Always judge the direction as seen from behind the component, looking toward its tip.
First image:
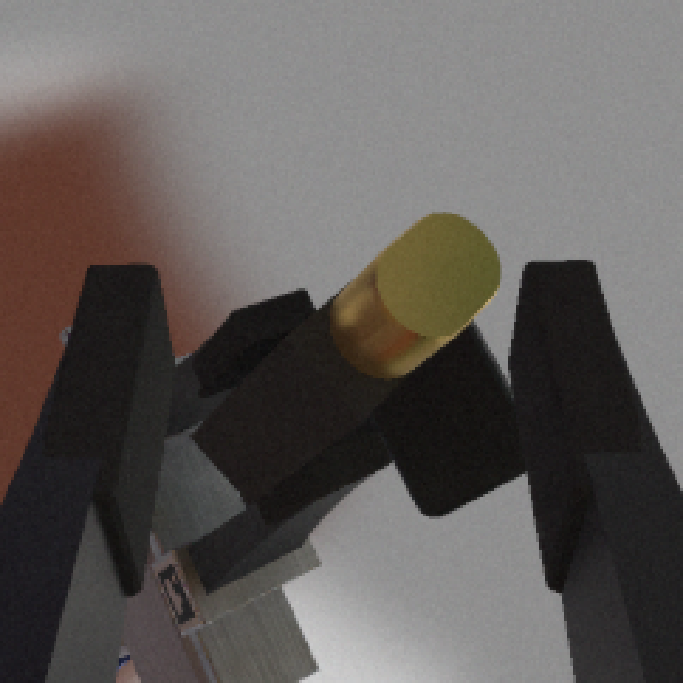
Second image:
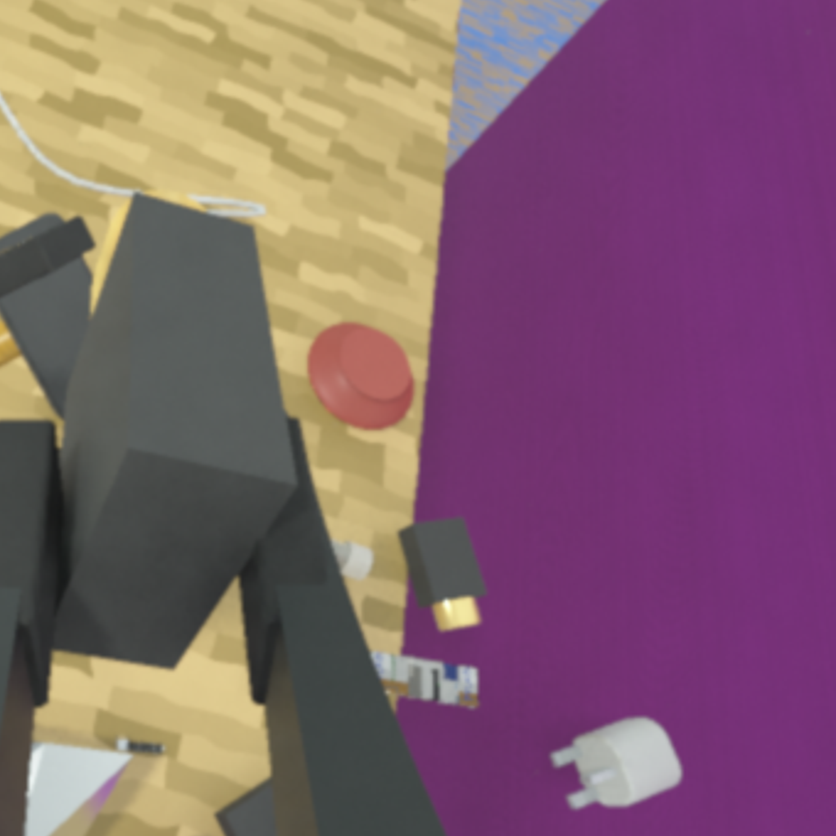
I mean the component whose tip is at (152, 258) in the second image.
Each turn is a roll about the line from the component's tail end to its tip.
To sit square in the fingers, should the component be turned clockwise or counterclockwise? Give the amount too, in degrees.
Counterclockwise, 18 degrees
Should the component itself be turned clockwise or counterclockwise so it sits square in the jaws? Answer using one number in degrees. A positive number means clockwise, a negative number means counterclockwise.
-18
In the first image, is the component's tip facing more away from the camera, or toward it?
Toward
